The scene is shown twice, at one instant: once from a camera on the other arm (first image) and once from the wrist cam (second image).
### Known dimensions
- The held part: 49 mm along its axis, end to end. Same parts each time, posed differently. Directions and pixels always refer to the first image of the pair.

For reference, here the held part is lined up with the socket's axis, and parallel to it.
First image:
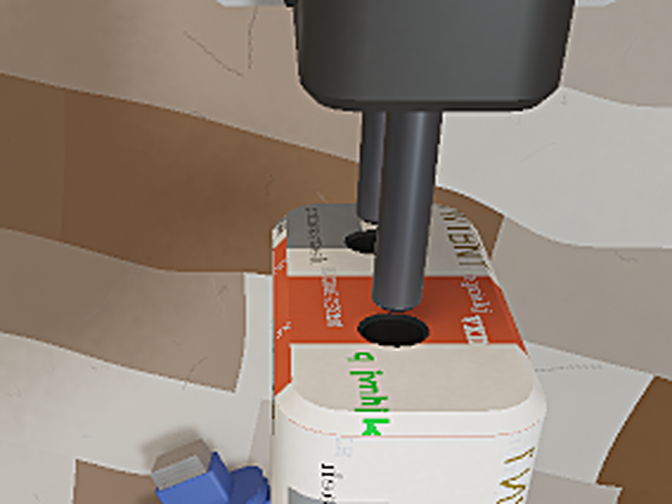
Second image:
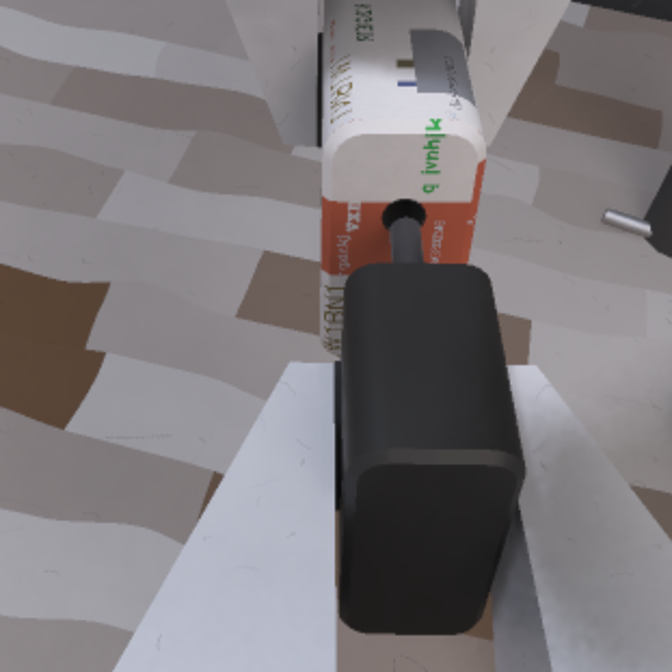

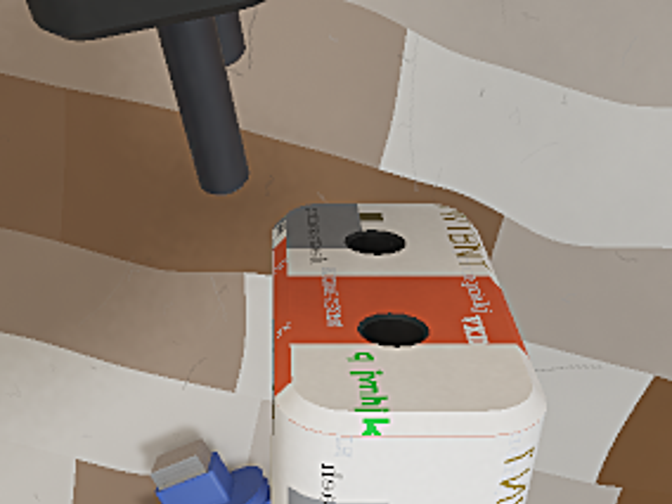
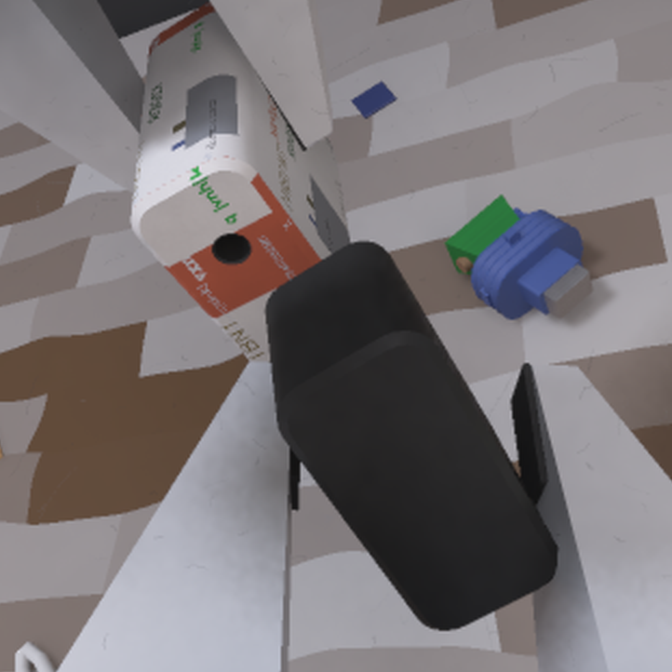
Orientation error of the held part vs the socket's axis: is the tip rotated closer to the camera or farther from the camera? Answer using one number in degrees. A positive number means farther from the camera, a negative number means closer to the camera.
17
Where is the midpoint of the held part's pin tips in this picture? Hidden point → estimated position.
(224, 116)

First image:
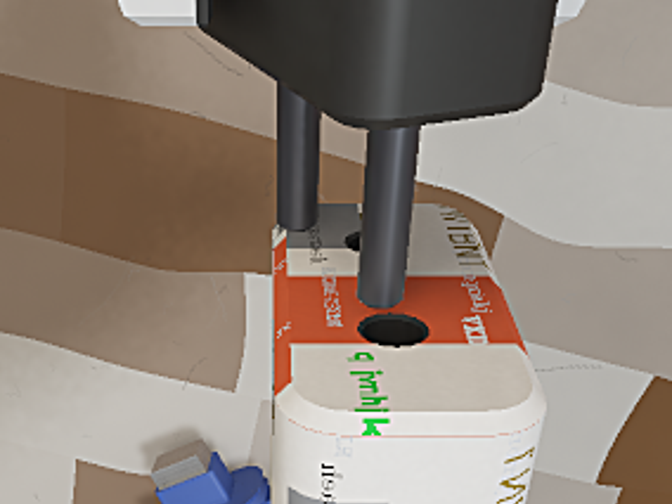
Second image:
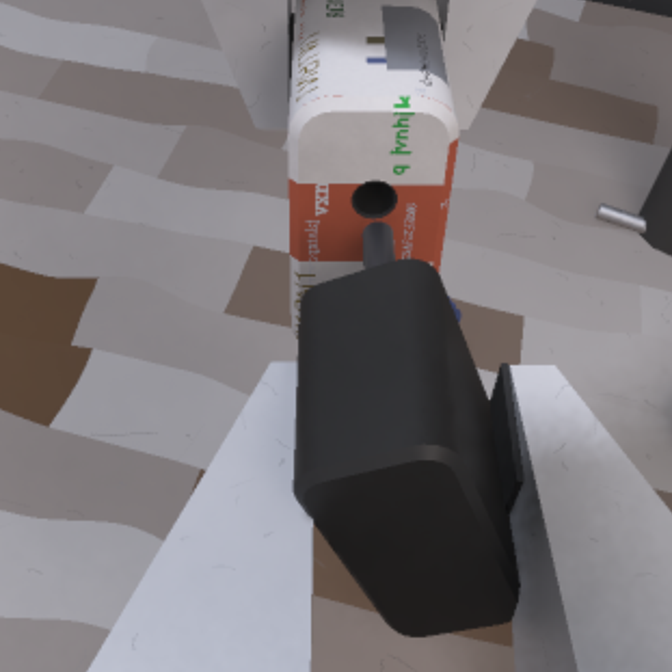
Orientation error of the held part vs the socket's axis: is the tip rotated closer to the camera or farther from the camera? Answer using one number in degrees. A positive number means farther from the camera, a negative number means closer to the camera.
0
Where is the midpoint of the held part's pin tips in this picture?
(335, 260)

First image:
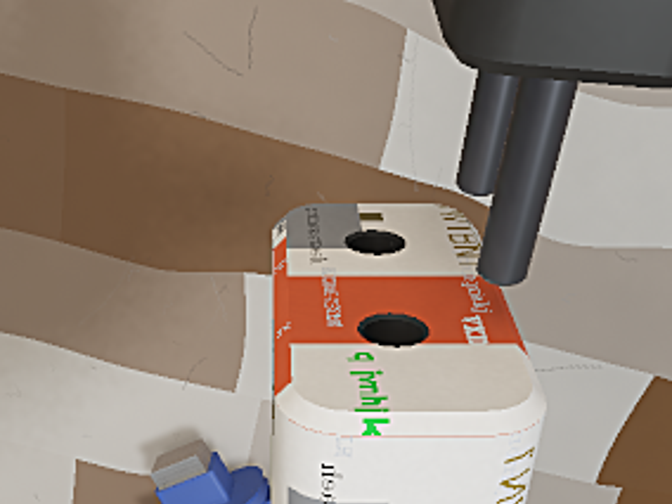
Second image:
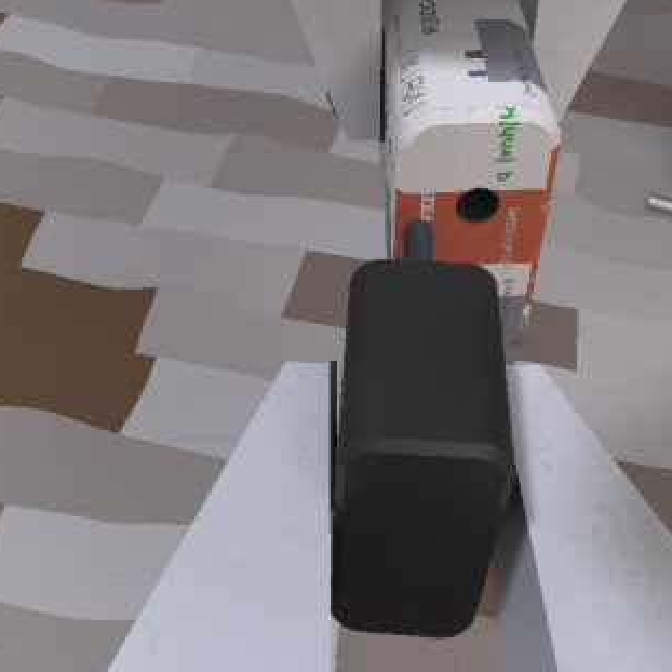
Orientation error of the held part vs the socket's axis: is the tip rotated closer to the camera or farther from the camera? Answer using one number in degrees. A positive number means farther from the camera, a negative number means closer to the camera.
1
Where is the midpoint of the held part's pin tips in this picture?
(487, 230)

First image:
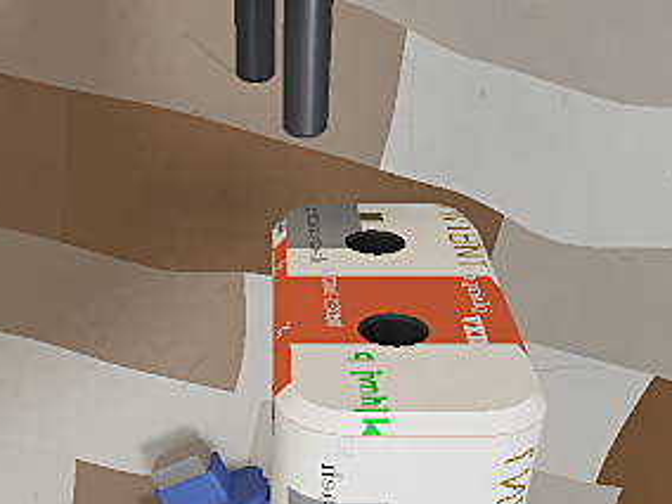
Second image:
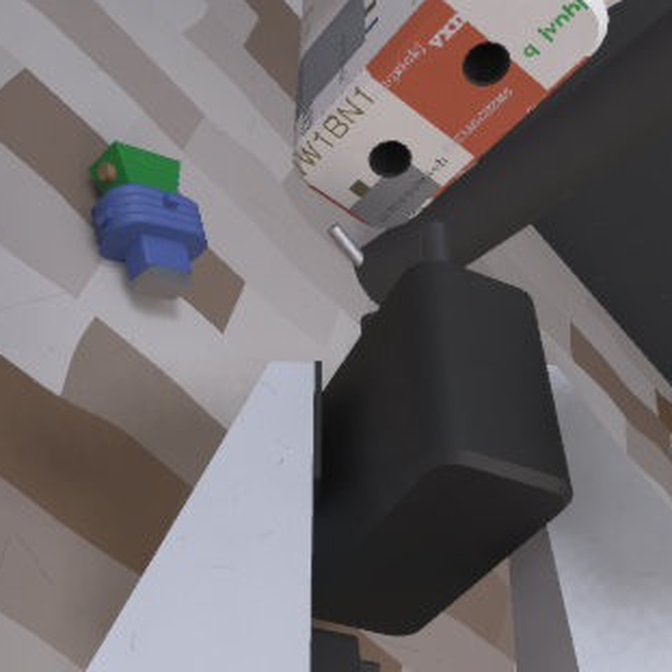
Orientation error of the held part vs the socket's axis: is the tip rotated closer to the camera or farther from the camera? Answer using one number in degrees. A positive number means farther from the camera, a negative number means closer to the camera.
0
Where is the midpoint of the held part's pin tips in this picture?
(278, 103)

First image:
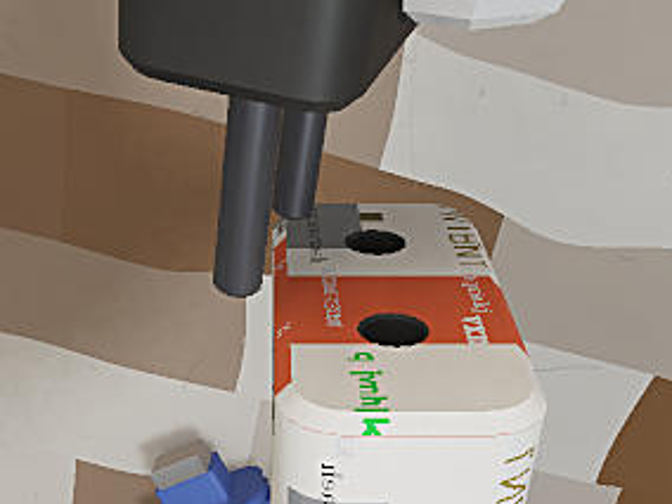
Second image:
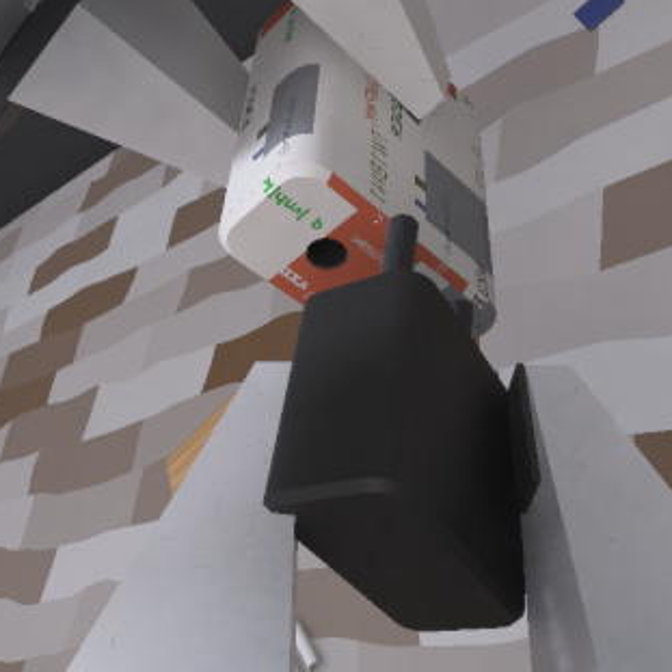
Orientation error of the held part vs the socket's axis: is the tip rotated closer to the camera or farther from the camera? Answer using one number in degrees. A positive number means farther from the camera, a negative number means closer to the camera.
0
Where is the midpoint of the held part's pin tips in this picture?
(266, 248)
